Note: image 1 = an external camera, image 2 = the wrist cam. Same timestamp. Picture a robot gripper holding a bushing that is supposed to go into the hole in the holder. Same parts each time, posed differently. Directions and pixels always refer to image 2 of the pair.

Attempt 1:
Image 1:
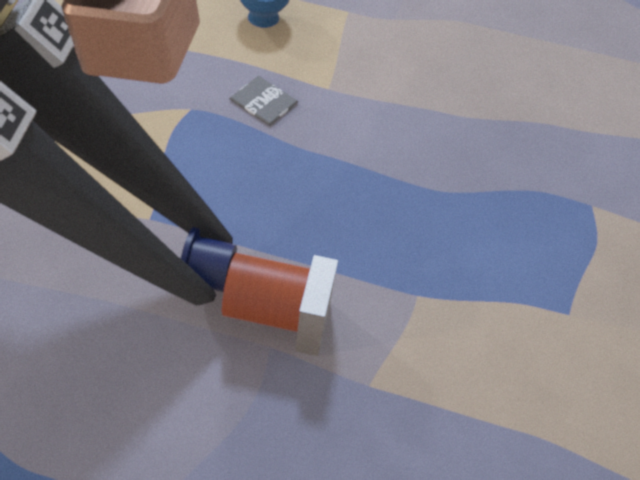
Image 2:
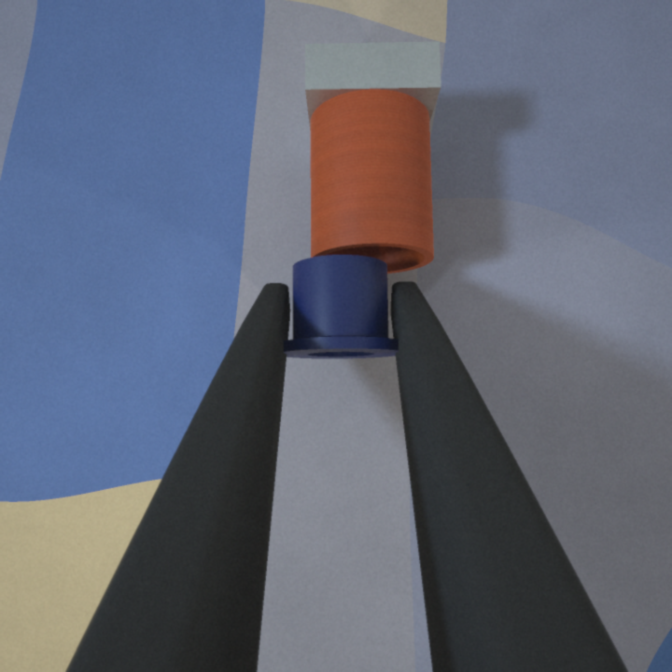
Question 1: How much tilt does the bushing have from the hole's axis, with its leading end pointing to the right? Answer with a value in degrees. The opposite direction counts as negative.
0.0
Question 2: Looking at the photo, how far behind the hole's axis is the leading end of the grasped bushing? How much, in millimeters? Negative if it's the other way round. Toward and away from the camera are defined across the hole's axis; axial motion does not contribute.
-1
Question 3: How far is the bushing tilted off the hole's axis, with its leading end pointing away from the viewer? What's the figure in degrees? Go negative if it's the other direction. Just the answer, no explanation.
0.0
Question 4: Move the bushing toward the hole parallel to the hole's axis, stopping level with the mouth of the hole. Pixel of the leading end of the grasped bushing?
[339, 260]
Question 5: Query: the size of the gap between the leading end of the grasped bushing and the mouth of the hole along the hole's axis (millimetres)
1 mm

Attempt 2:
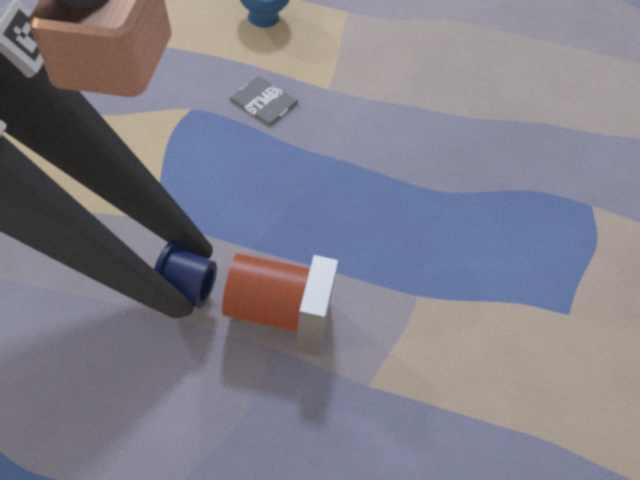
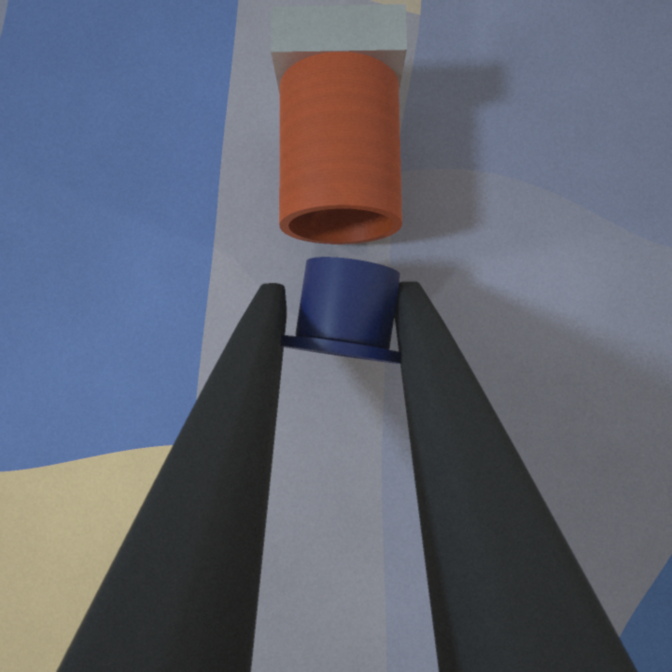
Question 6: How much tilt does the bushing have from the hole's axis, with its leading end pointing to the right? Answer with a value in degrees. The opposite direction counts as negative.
+9.0
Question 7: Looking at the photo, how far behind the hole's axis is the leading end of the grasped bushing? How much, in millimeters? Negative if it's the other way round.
0
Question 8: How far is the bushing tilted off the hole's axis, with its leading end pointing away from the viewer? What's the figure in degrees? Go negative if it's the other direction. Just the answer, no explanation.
-3.2
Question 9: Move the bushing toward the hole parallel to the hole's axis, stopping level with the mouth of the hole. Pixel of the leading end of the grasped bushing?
[352, 227]
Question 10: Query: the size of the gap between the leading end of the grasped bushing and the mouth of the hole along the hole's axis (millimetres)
8 mm

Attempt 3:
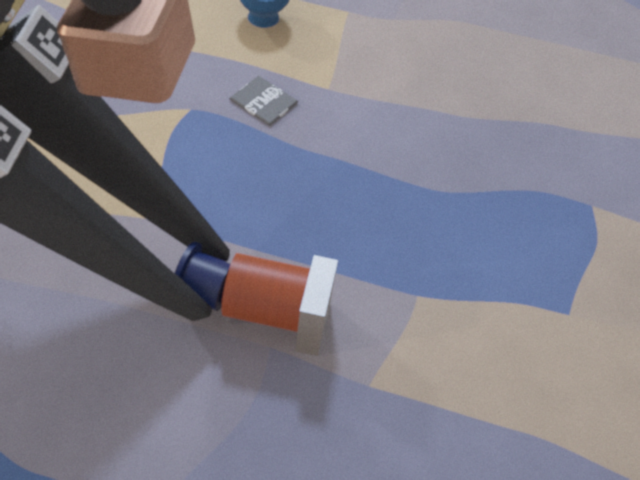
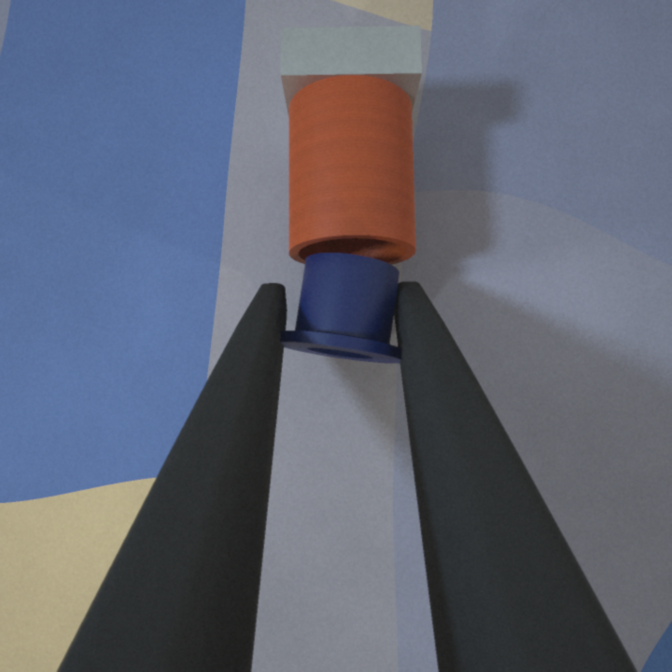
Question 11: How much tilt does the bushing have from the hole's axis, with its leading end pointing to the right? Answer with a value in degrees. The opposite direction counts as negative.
+8.9
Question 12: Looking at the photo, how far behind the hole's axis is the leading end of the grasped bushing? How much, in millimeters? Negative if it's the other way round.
+3
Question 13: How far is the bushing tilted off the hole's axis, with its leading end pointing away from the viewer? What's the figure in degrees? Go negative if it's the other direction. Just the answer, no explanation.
+0.7
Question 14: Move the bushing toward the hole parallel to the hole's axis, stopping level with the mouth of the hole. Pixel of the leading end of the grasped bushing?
[352, 258]
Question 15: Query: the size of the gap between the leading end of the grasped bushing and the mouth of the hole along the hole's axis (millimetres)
2 mm
